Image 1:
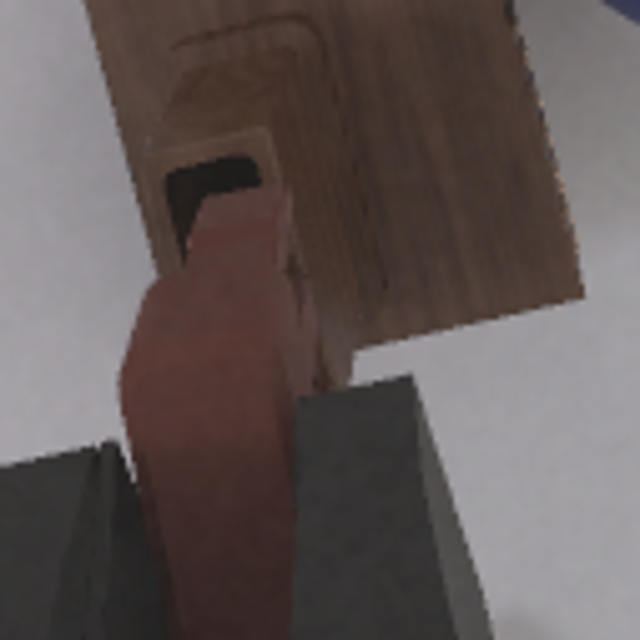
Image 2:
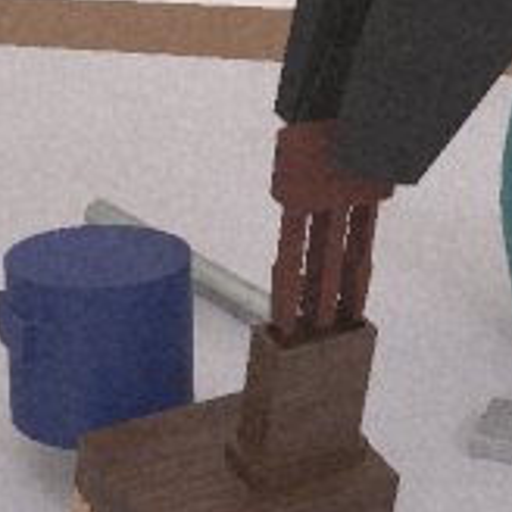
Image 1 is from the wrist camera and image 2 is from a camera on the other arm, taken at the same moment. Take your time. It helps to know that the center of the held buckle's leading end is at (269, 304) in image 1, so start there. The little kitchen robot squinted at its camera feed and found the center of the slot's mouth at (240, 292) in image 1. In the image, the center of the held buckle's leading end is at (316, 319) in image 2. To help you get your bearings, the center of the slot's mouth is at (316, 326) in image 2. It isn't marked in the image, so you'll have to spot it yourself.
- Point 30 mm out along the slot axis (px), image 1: (191, 465)
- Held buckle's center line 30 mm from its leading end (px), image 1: (244, 477)
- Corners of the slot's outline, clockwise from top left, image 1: (158, 172), (253, 150), (323, 413), (228, 434)
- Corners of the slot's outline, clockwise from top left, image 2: (261, 327), (347, 306), (369, 326), (282, 348)
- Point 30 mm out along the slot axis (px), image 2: (338, 185)
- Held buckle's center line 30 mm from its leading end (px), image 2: (334, 175)
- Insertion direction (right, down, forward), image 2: [-0.10, 0.91, 0.41]
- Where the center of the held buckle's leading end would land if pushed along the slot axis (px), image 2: (315, 320)
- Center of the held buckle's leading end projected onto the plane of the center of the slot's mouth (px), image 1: (269, 303)

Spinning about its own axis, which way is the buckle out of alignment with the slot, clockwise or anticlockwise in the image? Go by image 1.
It's out clockwise.

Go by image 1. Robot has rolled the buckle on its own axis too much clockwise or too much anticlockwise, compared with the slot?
clockwise

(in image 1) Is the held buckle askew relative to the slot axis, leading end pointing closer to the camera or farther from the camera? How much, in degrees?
Farther, 1 degree

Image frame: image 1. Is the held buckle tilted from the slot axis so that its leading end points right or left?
Left

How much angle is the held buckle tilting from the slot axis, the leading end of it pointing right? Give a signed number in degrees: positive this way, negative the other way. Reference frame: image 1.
-2

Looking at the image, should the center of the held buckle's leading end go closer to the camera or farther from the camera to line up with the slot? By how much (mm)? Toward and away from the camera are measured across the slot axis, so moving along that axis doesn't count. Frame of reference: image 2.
Closer, 2.2 mm
